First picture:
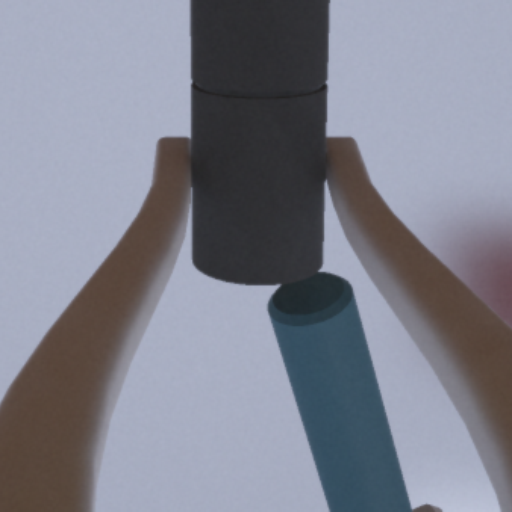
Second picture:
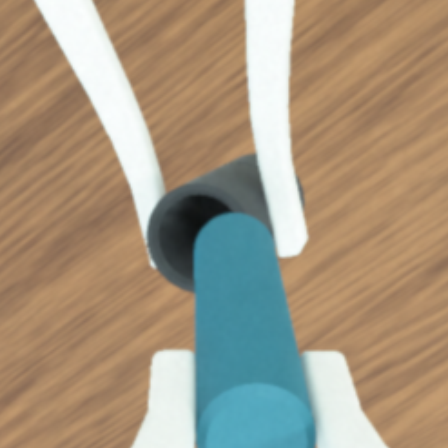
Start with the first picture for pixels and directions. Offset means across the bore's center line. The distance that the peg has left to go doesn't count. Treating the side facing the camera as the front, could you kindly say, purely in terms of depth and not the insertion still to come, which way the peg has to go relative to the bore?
Toward the front

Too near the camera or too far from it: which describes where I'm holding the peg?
Too far from it.

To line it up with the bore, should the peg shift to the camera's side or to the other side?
the camera's side

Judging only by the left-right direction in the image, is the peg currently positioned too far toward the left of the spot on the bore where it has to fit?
No

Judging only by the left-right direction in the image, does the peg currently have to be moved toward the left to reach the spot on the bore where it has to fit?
Yes

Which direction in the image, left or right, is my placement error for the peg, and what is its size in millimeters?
Right, 8 mm

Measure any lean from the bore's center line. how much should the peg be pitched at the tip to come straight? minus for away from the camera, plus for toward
-10°

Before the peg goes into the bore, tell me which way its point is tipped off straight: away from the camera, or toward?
Toward

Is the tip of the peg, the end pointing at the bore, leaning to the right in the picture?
No

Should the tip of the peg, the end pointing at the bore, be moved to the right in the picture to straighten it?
Yes
